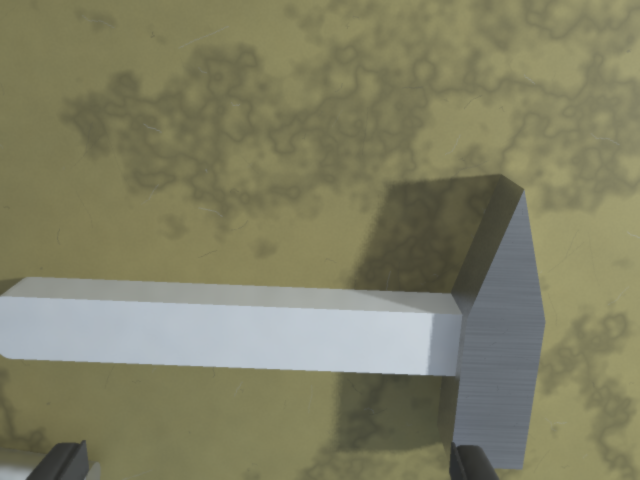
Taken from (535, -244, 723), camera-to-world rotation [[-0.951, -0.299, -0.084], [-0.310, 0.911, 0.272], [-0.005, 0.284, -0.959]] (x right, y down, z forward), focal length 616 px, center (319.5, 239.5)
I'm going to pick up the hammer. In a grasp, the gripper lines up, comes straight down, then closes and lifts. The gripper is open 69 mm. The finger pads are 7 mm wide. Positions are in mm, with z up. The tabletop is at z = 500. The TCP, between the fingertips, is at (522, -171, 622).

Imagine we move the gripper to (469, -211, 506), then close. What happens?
It swings in the fingers, since they grip too far from its center of mass.

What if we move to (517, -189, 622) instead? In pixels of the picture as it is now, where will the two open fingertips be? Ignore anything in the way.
(136, 385) and (512, 387)
